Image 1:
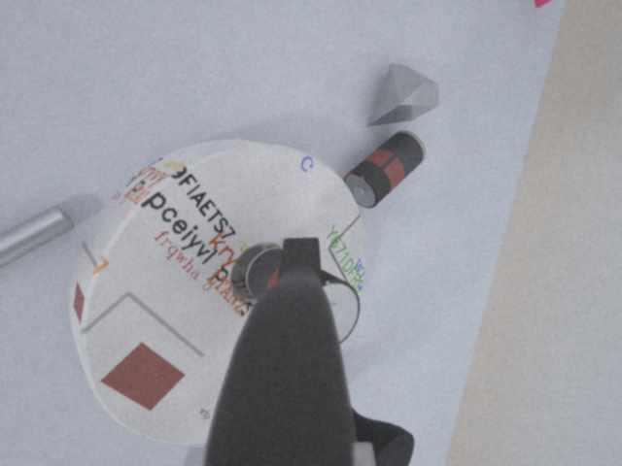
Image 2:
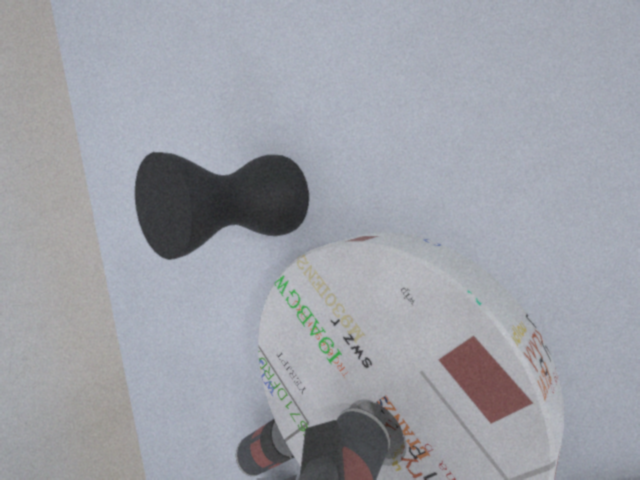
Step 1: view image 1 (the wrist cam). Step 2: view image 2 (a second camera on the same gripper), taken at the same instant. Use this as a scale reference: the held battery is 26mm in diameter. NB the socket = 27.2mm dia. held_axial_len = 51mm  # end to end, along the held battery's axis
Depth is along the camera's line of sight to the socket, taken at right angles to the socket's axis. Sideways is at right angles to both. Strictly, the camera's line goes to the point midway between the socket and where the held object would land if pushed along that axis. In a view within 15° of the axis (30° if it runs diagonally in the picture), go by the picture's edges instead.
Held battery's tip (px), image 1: [272, 274]
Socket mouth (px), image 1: [260, 274]
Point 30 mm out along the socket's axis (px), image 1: [300, 300]
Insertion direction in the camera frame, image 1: [-0.64, -0.27, 0.72]
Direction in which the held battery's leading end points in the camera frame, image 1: [-0.50, -0.19, 0.85]
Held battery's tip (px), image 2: [363, 432]
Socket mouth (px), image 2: [375, 432]
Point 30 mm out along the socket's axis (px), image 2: [336, 475]
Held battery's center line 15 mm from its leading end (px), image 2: [350, 456]
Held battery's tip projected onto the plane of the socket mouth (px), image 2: [365, 429]
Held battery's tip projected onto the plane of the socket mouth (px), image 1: [269, 272]
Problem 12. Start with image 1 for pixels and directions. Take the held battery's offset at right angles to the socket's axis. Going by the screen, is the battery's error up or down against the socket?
The error is up on the screen.
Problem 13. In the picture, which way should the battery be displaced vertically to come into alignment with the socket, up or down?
Down
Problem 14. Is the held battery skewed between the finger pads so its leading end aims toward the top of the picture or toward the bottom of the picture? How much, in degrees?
Can't tell exactly from this view: somewhere between 18 deg up and 11 deg down. I'd look again from closer, or from another side.
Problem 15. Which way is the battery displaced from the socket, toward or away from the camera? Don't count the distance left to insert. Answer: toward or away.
away
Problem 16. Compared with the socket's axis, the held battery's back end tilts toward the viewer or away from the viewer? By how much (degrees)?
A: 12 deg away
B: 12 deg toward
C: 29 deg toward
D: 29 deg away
B
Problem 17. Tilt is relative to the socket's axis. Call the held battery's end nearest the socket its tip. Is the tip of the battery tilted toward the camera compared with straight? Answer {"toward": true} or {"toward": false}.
{"toward": false}
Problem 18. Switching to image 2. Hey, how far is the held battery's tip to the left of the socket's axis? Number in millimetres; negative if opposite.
3.7
